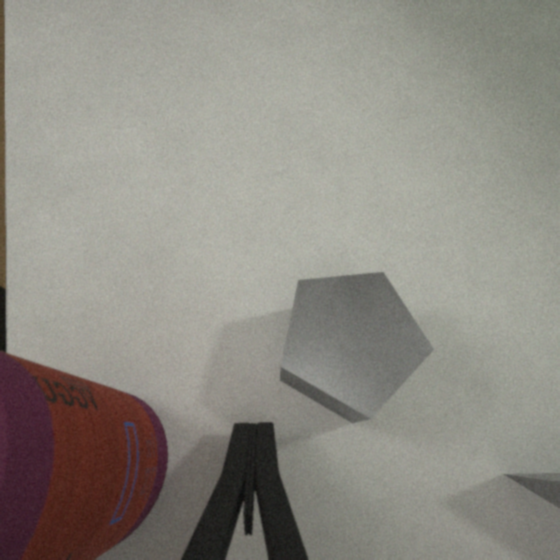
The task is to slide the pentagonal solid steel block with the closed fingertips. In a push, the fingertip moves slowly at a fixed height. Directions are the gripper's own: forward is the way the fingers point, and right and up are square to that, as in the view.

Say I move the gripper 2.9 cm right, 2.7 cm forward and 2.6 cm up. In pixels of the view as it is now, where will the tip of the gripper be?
(313, 346)

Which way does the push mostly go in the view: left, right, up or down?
up

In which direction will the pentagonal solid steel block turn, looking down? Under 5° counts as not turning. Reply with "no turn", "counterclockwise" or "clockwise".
clockwise

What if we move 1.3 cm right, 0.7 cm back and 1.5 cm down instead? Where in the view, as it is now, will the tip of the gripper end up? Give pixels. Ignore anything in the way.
(285, 471)
